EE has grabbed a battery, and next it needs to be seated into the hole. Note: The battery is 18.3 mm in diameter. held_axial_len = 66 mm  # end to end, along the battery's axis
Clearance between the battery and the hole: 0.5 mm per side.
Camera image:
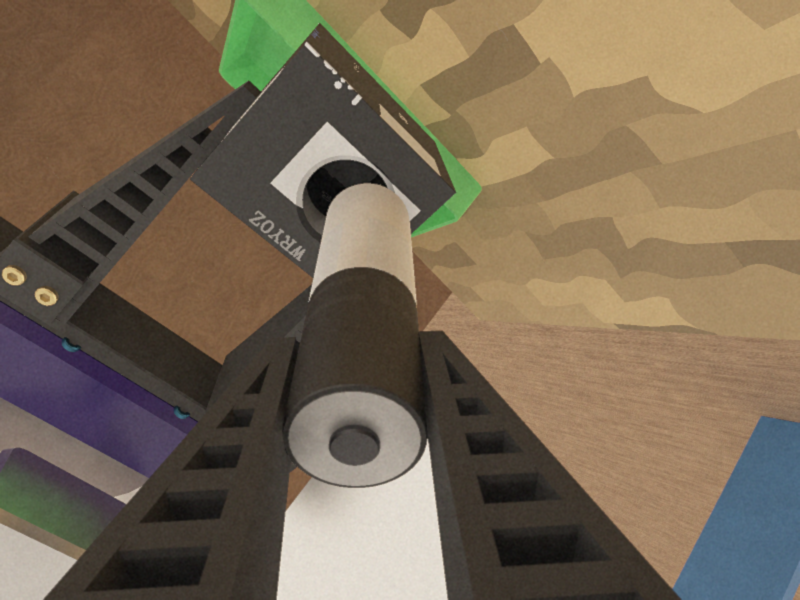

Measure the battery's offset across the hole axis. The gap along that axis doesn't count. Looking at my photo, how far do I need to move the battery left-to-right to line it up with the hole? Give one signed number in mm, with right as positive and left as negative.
-4.8 mm
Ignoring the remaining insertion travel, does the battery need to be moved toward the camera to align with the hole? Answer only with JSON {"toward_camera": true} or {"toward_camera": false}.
{"toward_camera": true}
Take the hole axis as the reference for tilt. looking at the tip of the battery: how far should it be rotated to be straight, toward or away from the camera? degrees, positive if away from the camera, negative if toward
+2.1°
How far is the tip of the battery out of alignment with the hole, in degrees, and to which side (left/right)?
2.2 degrees, right
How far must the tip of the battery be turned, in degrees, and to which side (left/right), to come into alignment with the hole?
2.2 degrees, left
